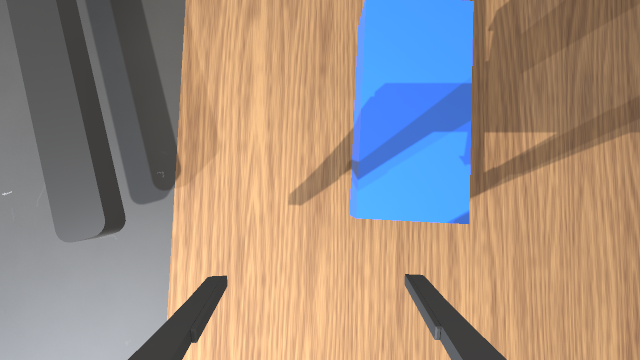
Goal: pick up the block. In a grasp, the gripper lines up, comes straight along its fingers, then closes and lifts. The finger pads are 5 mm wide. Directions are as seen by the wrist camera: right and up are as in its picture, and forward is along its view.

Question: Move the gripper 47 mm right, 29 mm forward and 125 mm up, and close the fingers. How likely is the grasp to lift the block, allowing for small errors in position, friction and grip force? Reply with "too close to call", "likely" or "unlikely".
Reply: likely
